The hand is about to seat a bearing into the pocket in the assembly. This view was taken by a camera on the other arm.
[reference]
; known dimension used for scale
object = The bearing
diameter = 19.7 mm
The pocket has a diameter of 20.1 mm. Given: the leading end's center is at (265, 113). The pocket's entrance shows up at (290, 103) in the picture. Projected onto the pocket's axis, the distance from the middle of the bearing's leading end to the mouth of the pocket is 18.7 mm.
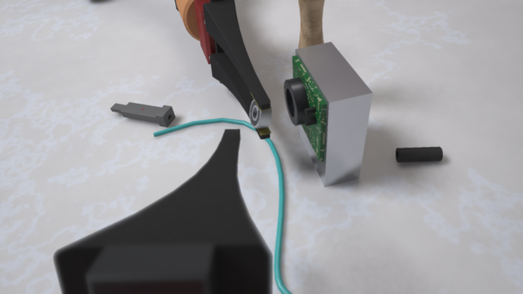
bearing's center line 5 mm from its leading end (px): (258, 113)
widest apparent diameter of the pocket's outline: 30 px
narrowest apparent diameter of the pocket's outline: 6 px
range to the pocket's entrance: 23.4 cm
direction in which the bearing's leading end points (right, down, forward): [0.92, 0.02, 0.40]
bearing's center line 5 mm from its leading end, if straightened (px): (258, 115)
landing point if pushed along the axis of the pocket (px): (292, 107)
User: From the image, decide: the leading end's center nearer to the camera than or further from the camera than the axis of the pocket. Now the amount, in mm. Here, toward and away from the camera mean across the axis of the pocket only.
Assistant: Unclear from this view: somewhere between 14.0 mm nearer and 1.0 mm further. A closer look or another angle would help.
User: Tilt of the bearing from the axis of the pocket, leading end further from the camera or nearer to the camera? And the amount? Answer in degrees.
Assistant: further, 17°
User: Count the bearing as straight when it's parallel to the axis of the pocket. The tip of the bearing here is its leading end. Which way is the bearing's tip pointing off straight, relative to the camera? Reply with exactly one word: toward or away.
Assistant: away
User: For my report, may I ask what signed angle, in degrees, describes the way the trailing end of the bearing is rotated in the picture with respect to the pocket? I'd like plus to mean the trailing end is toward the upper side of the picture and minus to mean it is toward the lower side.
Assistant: +15°
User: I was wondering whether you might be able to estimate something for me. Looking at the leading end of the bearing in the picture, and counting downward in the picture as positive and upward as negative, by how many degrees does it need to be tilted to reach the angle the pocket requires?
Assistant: -15°
